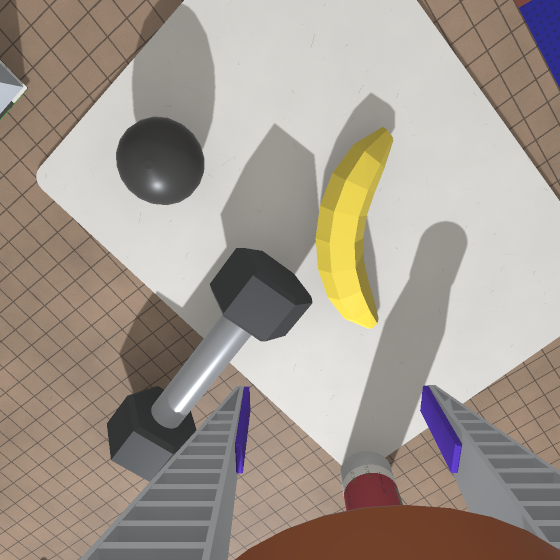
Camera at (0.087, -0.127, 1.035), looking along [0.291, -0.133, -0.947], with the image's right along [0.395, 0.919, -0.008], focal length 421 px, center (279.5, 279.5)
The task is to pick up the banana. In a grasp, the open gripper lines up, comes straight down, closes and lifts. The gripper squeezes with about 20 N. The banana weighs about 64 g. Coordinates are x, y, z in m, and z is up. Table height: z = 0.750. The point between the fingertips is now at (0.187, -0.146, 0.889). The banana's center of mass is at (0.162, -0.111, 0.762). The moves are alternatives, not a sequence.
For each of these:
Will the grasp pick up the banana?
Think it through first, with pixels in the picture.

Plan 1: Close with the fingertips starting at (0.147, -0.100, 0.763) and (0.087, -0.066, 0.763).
Open fingertips: (358, 211) and (377, 95)
Their height above the table: 0.013 m
Way in: a finger hits the banana at (358, 217).
Answer: No

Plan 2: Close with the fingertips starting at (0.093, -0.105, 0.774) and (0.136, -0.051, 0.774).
Open fingertips: (321, 132) and (432, 164)
Their height above the table: 0.024 m
Way in: clear.
Between the pads: nothing. They close 0.002 m short of it.
Answer: No
